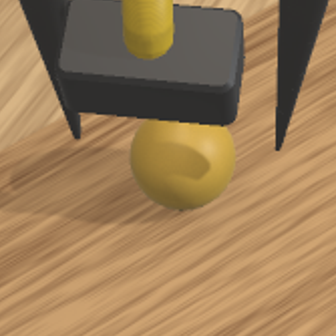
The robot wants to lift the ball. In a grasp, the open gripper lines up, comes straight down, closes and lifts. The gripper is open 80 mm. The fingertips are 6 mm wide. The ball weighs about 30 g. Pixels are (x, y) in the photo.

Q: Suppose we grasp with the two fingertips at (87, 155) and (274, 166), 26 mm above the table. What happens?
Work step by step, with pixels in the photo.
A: Way in: clear.
The fingers overlap it by 20 mm from their tips.
Width at the pads: 43 mm
Once gripped, the pads press on it about 15° from head-on.
Weight: about 30 g
Center of mass: (182, 157), 5 mm horizontally from the middle of where it's gripped
The pads can hold that.
Answer: It's held firmly, and lifts cleanly.
